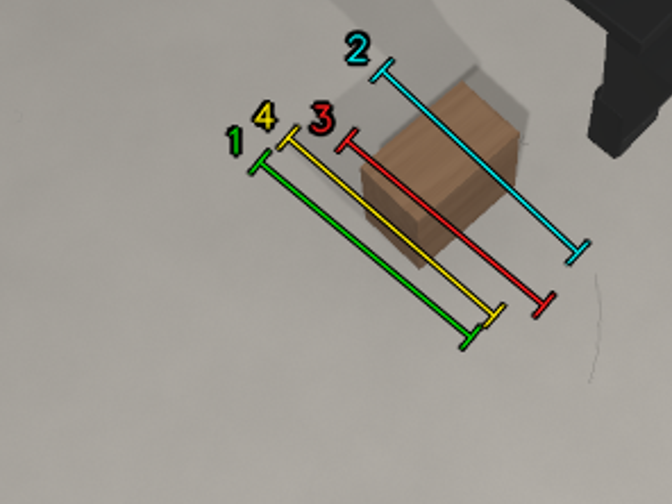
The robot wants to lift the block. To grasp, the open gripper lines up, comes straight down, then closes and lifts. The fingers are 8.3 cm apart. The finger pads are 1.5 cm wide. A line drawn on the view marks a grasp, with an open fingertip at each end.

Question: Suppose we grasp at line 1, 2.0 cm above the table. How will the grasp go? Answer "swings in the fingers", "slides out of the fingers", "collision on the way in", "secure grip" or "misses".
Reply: misses
